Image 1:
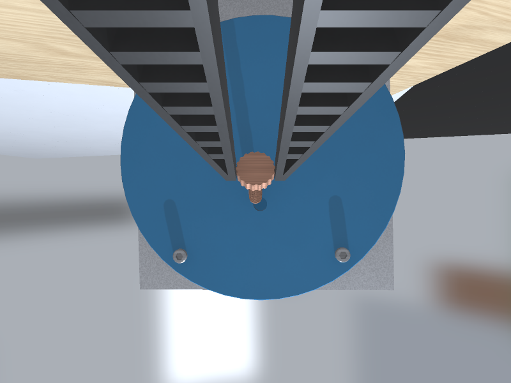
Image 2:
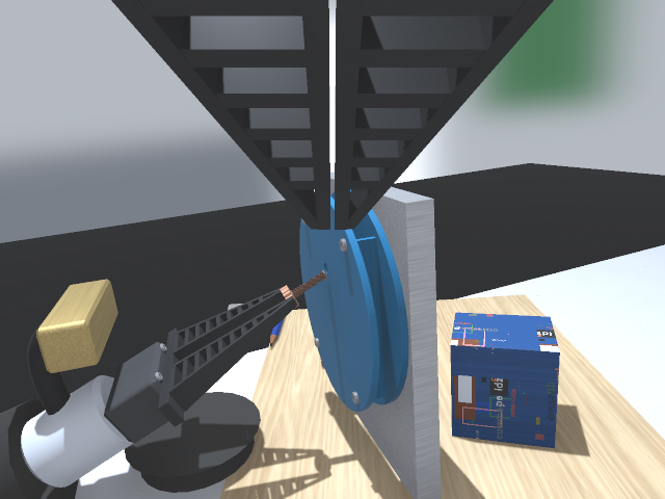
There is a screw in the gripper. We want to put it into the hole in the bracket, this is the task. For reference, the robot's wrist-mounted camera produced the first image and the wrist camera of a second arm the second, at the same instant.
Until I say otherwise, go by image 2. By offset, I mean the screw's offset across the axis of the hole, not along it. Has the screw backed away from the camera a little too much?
No
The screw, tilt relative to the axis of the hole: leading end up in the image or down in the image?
Up
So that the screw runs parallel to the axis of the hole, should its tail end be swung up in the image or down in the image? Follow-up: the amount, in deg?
Up, 22°
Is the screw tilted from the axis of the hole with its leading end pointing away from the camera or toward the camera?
Toward
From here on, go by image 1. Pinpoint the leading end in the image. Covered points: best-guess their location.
(255, 197)
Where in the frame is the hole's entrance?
(260, 204)
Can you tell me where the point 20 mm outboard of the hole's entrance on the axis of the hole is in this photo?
(257, 207)
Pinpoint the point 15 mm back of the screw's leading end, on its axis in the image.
(255, 183)
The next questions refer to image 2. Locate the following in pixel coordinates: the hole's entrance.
(325, 268)
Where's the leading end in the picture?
(325, 274)
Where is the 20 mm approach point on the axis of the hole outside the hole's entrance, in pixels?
(293, 273)
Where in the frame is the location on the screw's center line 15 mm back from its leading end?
(304, 287)
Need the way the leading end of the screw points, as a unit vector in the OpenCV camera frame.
[0.84, -0.54, 0.07]
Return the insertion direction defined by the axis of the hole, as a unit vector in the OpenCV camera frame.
[0.94, -0.16, 0.29]
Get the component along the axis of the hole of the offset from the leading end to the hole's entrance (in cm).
0.13 cm
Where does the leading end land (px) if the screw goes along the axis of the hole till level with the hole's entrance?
(327, 273)
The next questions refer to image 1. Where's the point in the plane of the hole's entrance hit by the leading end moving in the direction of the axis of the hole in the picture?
(255, 197)
